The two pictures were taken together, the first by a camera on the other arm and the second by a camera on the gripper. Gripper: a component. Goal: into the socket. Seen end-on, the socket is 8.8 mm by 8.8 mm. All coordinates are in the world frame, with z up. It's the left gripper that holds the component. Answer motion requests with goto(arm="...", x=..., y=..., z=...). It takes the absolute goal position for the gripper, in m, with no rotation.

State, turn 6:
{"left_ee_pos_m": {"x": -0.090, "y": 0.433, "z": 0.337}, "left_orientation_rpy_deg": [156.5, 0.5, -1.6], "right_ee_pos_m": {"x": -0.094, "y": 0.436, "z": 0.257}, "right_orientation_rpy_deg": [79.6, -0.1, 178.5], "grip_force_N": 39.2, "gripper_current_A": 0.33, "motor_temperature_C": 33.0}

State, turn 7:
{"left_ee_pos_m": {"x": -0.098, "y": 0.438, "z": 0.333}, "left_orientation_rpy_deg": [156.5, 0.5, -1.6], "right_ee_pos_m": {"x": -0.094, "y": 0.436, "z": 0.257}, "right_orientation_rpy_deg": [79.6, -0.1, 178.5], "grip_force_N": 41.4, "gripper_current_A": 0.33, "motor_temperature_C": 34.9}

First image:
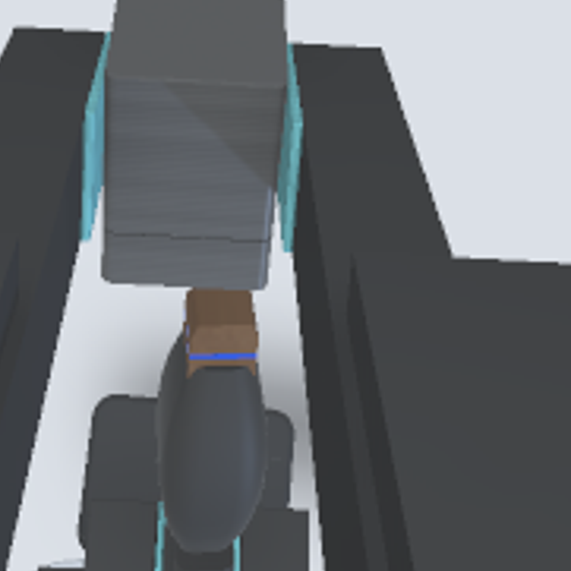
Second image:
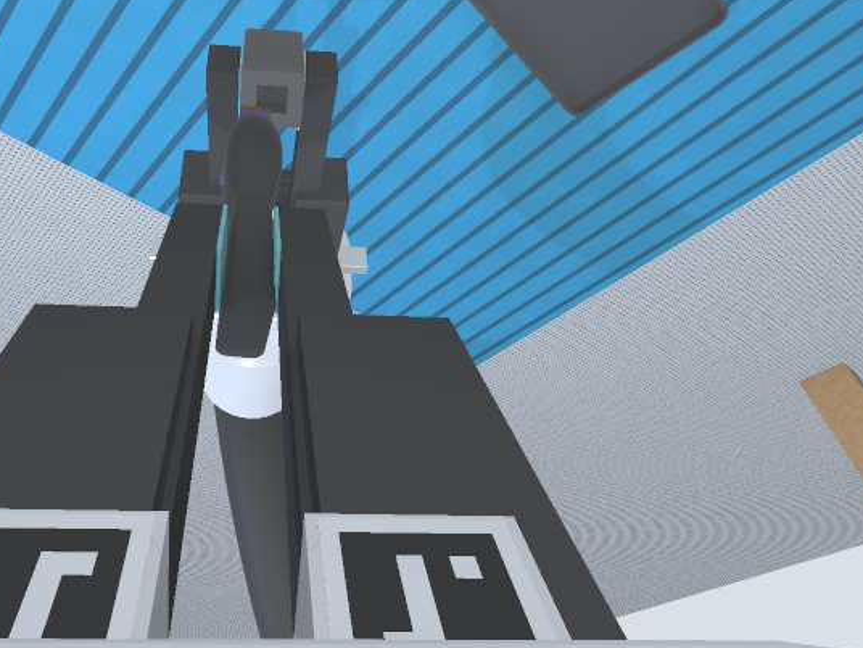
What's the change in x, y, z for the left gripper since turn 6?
{"x": -0.008, "y": 0.005, "z": -0.004}
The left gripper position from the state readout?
{"x": -0.098, "y": 0.438, "z": 0.333}
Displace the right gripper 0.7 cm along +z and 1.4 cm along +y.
goto(arm="right", x=-0.094, y=0.450, z=0.264)
